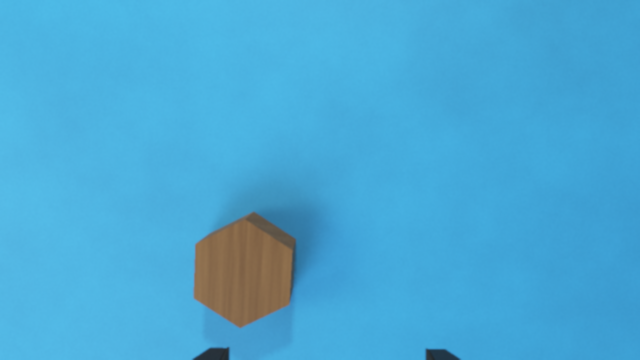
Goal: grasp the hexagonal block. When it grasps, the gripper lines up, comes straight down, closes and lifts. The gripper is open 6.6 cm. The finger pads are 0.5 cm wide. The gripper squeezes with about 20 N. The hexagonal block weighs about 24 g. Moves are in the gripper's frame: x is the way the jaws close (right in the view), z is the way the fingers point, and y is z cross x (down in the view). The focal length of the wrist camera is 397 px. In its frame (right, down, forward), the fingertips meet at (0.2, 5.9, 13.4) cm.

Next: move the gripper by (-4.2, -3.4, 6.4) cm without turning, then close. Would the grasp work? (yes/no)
no

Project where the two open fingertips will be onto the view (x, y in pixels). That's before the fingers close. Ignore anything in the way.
(175, 219) and (308, 219)
